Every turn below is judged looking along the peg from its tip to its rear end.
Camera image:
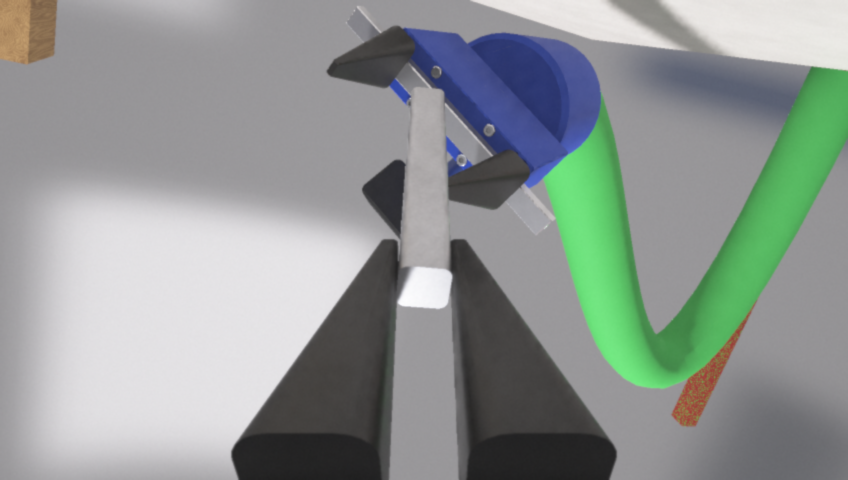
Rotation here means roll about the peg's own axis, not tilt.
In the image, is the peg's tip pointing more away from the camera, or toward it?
away

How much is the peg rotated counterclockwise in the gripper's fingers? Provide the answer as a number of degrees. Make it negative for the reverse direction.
6

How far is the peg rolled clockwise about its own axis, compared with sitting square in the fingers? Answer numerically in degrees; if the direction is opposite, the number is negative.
-6
